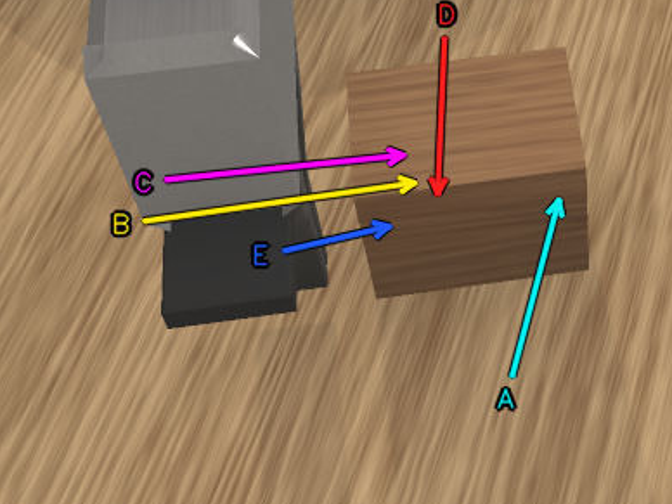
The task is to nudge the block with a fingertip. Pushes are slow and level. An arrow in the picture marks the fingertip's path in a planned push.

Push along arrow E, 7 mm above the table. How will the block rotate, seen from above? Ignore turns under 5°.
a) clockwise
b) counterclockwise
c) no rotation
c
